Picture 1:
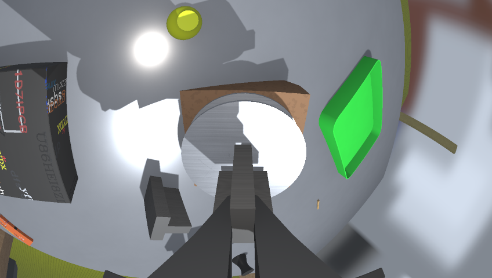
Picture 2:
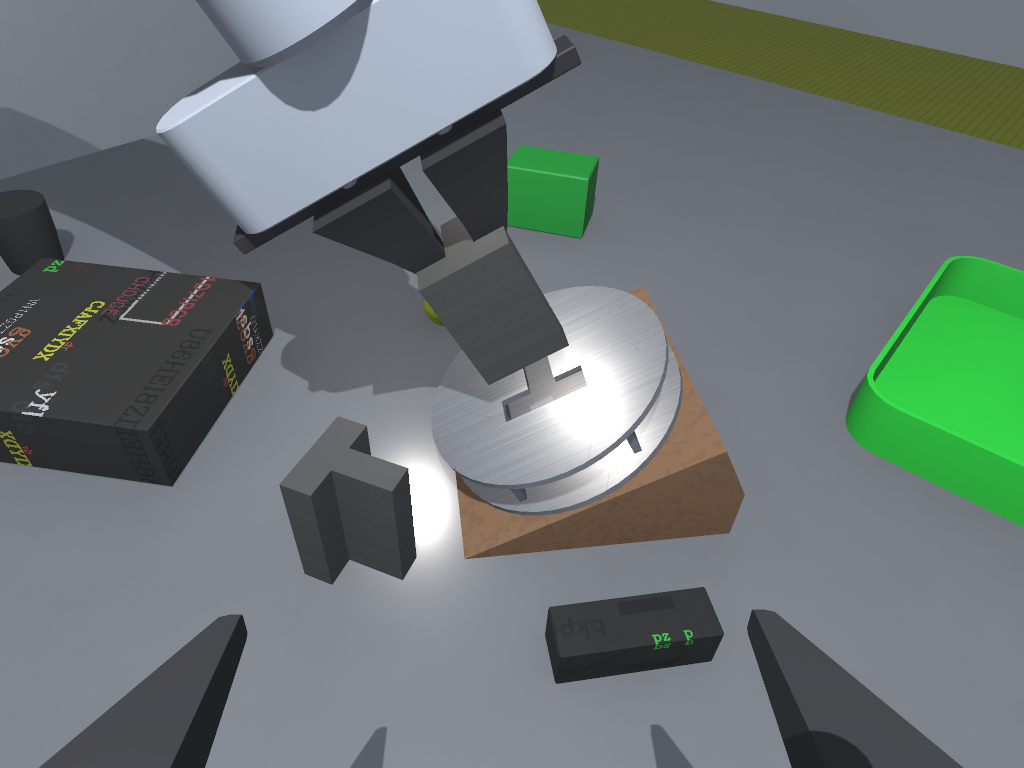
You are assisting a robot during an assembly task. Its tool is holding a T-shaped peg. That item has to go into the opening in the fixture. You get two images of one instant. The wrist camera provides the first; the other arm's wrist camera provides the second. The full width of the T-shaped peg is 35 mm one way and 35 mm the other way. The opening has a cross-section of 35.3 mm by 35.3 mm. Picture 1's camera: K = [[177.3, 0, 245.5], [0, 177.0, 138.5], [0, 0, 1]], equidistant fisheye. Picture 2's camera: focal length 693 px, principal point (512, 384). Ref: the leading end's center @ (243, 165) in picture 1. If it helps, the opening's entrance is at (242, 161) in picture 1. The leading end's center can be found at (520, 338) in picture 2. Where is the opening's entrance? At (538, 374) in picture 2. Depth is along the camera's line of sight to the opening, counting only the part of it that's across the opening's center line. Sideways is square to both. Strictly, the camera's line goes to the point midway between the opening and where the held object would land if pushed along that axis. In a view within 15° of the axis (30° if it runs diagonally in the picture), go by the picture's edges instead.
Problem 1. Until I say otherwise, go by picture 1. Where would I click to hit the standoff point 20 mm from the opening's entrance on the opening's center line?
(242, 178)
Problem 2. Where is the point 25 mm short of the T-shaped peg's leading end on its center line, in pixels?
(242, 191)
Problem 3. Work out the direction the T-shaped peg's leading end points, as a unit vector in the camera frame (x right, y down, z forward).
[-0.01, -0.51, 0.86]
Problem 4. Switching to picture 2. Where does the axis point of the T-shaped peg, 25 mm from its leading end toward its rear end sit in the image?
(491, 294)
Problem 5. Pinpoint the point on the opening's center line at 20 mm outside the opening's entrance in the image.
(517, 342)
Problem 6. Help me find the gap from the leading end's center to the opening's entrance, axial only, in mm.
15
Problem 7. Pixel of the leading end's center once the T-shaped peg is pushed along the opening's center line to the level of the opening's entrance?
(535, 362)
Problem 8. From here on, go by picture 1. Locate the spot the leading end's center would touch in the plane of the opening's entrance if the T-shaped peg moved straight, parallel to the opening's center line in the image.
(242, 153)
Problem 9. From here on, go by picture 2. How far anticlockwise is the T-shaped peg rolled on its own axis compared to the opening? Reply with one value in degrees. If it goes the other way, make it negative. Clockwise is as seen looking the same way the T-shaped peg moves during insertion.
2
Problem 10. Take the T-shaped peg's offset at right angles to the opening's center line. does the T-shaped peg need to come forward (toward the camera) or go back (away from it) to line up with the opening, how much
forward, 8 mm
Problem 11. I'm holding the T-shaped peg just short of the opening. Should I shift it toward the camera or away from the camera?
I should shift it toward the camera.
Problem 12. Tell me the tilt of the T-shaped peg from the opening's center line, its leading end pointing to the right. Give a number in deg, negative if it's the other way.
0
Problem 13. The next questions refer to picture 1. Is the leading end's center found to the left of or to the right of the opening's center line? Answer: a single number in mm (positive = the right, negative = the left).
0
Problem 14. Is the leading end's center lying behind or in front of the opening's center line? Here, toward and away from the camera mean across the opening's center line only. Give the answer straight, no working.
In front
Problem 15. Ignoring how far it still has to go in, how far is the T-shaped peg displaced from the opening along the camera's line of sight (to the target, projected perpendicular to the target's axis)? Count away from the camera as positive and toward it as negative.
-8 mm
